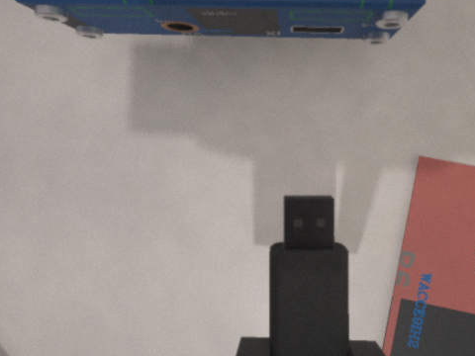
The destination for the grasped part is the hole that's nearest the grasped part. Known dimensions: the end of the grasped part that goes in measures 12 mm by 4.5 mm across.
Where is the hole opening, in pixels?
[316, 29]
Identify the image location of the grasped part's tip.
[308, 196]
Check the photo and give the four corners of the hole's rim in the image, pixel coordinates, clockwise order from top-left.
[292, 26], [342, 27], [340, 32], [292, 31]
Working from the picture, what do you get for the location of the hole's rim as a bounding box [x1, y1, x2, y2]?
[292, 26, 342, 32]
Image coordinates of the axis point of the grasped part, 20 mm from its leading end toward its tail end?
[308, 280]
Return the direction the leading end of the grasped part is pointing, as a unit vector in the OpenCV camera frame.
[0.00, -1.00, 0.01]
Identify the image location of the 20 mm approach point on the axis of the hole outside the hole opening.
[314, 107]
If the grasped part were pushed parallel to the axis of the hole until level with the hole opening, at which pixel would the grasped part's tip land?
[314, 23]
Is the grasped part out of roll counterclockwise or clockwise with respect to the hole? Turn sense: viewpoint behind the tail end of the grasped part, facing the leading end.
clockwise
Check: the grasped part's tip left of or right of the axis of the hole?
left
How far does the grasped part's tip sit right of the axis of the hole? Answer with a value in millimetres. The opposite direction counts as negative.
-0.7
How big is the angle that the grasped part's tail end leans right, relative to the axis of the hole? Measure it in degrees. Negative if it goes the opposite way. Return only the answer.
2.1
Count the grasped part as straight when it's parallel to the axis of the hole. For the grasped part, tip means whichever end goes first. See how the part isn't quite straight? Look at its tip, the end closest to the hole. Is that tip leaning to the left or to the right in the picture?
Left
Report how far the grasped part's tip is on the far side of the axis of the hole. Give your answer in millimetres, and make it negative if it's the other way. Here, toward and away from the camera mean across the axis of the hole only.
-5.0
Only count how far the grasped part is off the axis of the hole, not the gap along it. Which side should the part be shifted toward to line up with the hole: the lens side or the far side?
the far side
